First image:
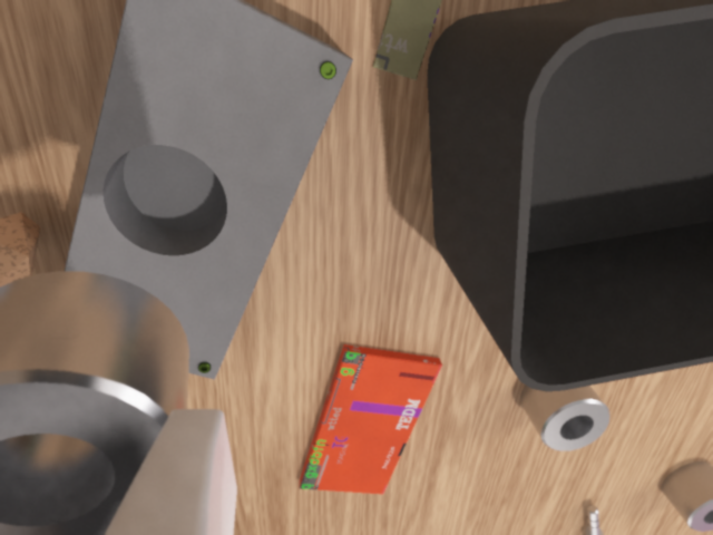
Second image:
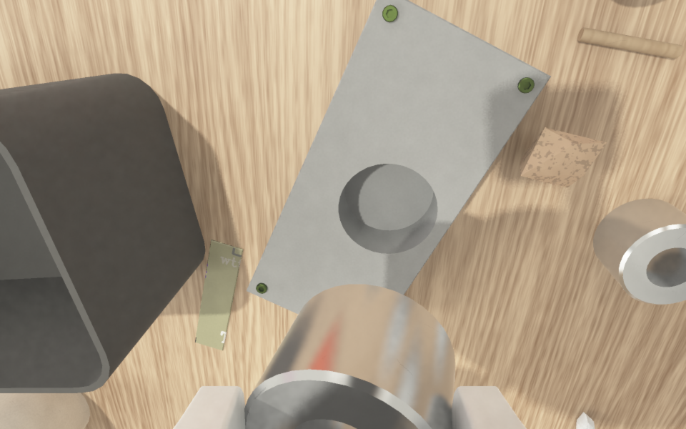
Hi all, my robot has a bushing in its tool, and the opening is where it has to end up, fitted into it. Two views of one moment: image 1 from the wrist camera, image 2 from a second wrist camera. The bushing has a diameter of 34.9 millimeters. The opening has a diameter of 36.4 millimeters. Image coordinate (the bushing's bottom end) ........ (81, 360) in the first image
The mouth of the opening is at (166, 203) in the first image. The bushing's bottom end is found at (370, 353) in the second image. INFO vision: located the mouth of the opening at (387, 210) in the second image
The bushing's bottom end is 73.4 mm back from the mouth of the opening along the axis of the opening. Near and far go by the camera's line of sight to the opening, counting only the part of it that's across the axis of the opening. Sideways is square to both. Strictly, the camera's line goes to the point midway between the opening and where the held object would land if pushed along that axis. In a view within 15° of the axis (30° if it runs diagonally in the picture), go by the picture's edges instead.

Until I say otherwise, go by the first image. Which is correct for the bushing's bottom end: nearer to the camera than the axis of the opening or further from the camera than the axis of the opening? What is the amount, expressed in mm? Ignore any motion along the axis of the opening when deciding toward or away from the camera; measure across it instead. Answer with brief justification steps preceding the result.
The first image: leading end at (81, 360), opening at (166, 203)
The second image: leading end at (370, 353), opening at (387, 210)
Let g be the gap along the axis, d the offset away from the first image's camera, and s the offset to the right in the first image
s ≈ 1.6 mm
In the first image it looks 30.4 mm out along the axis: 0.43 g + 0.9 d - 0.01 s = 30.4
In the second image it looks 30.5 mm out along the axis: 0.41 g - 0.73 d - 0.54 s = 30.5
Solving: g = 73.8 mm, d = -1.5 mm
=> nearer, 1.5 mm
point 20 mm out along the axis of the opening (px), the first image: (150, 230)
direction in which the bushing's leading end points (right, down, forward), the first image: [-0.28, -0.46, 0.84]
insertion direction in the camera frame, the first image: [-0.12, -0.48, 0.87]
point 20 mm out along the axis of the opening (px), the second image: (385, 236)
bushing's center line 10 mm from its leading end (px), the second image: (359, 390)
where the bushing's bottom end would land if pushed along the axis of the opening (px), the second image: (382, 210)
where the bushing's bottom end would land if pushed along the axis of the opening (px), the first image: (173, 203)
